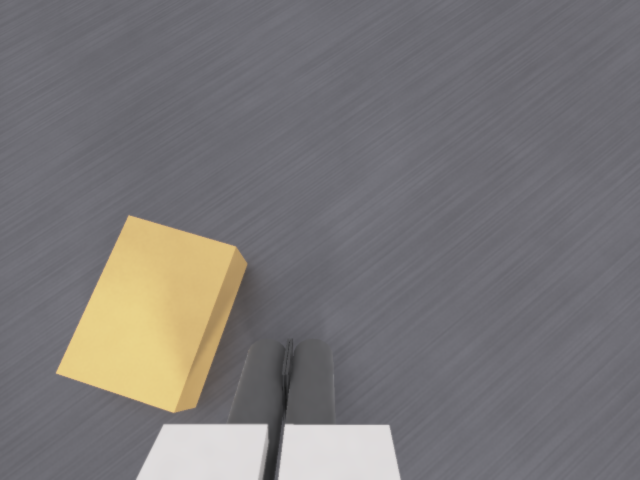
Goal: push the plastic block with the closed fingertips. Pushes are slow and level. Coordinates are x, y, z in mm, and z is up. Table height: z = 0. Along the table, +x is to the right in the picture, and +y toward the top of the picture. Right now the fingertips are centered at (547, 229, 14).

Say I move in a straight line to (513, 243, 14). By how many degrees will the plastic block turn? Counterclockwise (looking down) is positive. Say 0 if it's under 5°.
0
